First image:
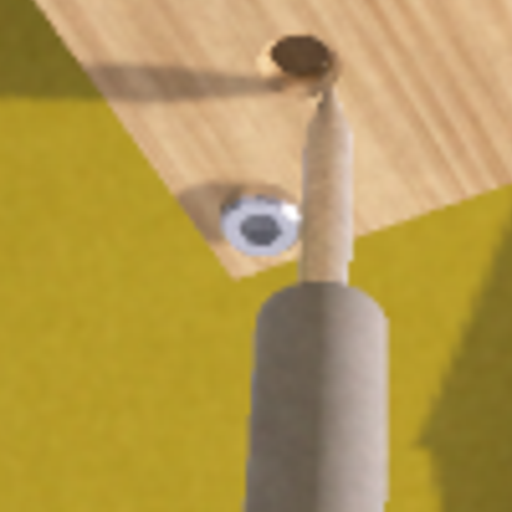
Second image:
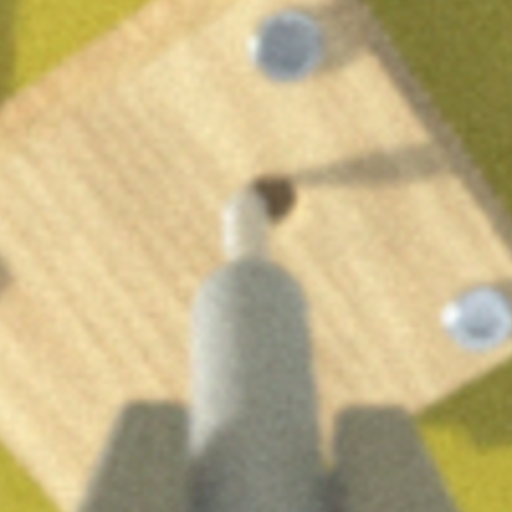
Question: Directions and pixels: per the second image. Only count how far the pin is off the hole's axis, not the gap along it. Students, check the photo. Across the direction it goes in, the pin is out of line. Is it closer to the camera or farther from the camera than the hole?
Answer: Closer
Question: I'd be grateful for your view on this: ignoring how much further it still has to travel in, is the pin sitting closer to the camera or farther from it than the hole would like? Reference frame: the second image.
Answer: closer
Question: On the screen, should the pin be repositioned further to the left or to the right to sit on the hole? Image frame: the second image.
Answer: It should be repositioned further to the right.
